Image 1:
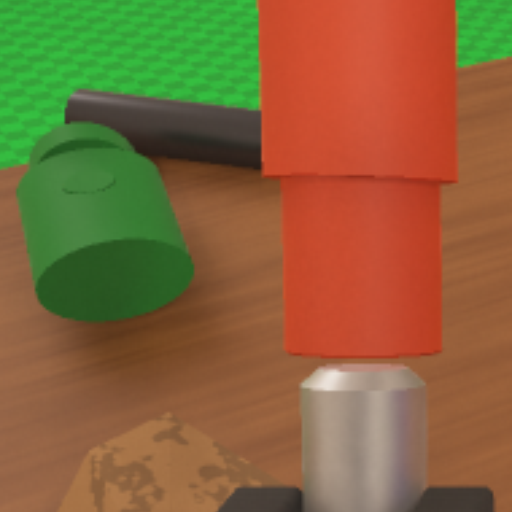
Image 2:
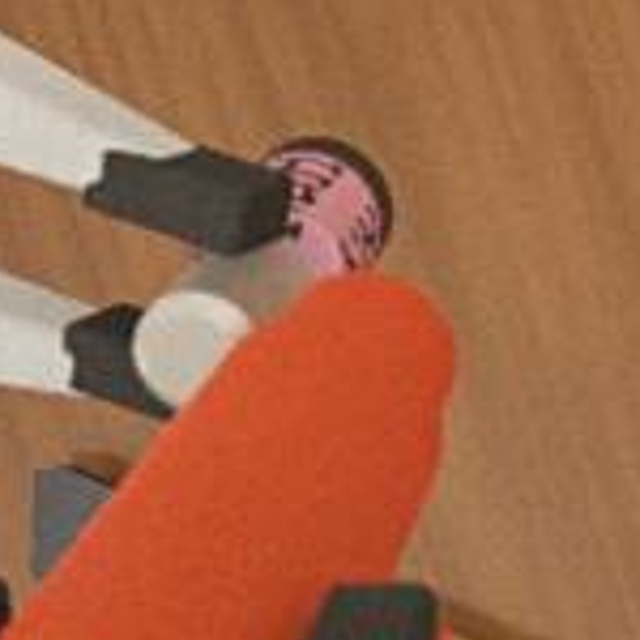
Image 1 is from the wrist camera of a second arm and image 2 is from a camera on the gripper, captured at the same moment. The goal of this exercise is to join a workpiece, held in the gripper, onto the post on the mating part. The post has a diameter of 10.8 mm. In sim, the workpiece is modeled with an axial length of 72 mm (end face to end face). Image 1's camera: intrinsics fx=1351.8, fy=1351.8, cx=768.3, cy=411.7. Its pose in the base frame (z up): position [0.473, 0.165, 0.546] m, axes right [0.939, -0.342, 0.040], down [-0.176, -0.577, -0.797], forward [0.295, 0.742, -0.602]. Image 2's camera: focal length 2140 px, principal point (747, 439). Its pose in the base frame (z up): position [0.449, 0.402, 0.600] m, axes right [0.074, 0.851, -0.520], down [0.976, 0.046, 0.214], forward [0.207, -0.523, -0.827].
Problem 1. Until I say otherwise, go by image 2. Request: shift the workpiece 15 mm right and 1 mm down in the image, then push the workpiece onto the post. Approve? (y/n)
No. That move goes the wrong way. Move the workpiece 15 mm left and 1 mm down in the image. Then push it straight on.
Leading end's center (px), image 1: (365, 352)
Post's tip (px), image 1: (363, 367)
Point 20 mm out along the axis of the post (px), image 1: (359, 139)
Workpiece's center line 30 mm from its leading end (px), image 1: (359, 44)
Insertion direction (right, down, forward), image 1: [-0.02, 0.99, 0.12]
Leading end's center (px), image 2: (367, 356)
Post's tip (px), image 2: (193, 359)
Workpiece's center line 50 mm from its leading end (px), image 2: (208, 620)
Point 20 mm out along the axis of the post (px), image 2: (120, 447)
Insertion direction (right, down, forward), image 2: [0.03, -0.36, 0.93]
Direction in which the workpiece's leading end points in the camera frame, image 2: [0.03, -0.36, 0.93]
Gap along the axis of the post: 0 mm
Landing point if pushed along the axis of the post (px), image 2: (368, 355)
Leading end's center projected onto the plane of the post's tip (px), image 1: (365, 354)
